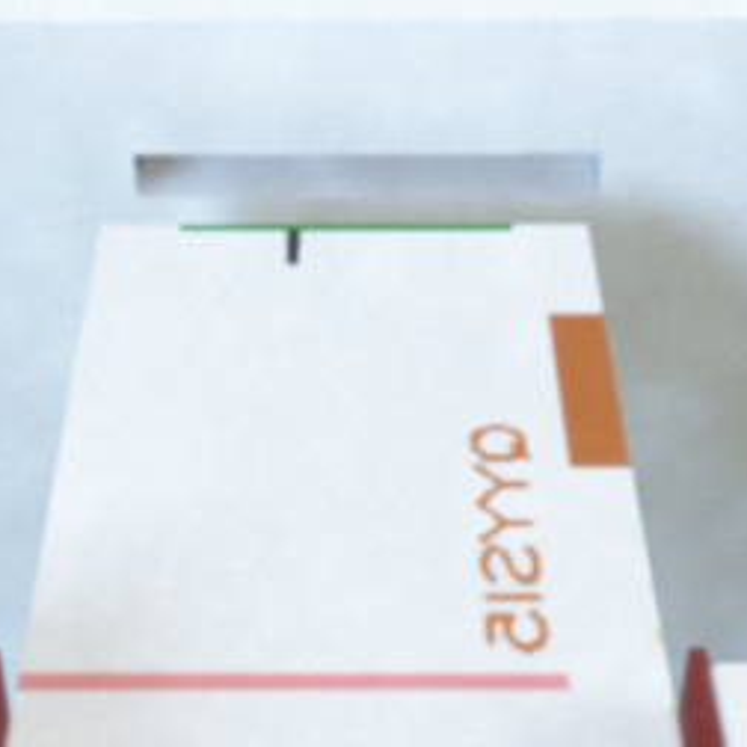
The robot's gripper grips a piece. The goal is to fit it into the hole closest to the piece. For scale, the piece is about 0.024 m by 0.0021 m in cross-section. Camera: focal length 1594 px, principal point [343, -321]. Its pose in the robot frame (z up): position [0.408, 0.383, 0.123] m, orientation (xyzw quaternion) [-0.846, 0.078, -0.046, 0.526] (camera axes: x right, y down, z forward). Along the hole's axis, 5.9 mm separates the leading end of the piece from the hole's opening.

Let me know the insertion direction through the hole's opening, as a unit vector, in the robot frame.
[0.18, 0.98, 0.00]
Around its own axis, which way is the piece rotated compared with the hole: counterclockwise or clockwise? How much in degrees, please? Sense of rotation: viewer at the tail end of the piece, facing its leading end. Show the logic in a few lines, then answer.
Across its leading end, its midline runs from [103, 237] to [584, 237]
Matched to the hole, that would run from [103, 238] to [584, 236]
So it's rolled about 0°
Final answer: 0°
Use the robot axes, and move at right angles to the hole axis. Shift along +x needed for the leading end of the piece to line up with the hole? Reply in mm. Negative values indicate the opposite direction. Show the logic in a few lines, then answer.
Move right ≈ 1.2 mm, along [0.98, -0.18, 0.01]
Move farther from the camera ≈ 1.5 mm, along [0.01, 0.00, -1.00]
x: 1.2 × 0.98 + 1.5 × 0.01 = 1.2 mm
Final answer: +1.2
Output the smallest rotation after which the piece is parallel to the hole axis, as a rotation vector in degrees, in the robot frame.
[0, 0, 0]
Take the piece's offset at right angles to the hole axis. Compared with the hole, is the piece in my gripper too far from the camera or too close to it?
It's too close to the camera.
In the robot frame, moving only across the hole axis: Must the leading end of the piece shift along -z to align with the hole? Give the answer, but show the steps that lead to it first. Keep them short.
Move right ≈ 1.2 mm, along [0.98, -0.18, 0.01]
Move farther from the camera ≈ 1.5 mm, along [0.01, 0.00, -1.00]
z: 1.2 × 0.01 + 1.5 × -1.0 = -1.5 mm
Final answer: yes
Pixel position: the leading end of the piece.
[343, 237]
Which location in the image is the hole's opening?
[367, 175]
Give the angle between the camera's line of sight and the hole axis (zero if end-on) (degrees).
44
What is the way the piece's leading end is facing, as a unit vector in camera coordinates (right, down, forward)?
[0.00, -0.44, 0.90]
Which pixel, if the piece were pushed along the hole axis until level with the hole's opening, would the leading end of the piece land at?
[343, 153]
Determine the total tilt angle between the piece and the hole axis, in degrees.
0
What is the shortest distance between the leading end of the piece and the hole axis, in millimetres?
2.0
